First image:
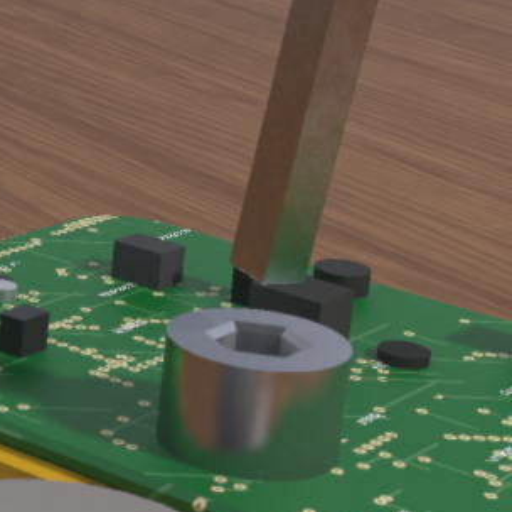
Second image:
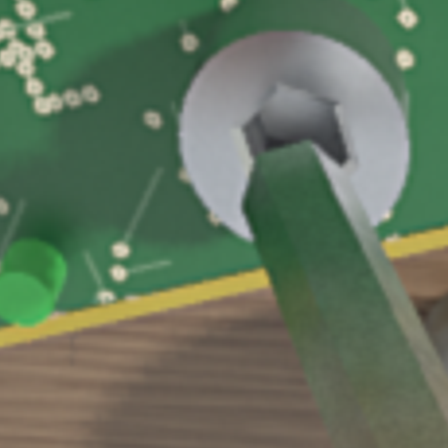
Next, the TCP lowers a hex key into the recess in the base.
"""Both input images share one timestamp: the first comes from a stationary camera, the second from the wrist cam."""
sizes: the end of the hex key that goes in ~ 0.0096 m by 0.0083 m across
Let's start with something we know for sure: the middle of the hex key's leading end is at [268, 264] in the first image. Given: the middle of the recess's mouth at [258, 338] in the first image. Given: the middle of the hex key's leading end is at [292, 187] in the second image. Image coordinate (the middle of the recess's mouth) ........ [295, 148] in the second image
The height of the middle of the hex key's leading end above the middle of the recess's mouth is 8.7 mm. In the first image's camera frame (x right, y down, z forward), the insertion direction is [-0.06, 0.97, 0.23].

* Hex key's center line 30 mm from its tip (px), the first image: [328, 26]
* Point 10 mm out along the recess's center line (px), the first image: [268, 252]
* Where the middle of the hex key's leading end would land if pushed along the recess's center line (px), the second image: [297, 147]
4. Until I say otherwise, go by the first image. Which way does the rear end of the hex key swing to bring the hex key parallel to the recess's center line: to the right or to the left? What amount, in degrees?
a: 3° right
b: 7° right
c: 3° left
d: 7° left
d
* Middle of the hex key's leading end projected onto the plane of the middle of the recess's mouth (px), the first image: [260, 339]
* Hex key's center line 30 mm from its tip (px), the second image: [390, 407]
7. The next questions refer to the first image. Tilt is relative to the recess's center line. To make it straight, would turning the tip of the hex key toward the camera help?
Yes
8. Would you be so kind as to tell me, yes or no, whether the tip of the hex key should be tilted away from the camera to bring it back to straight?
No
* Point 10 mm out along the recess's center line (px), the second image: [289, 195]
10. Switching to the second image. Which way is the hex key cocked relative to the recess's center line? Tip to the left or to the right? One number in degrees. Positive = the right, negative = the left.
-17
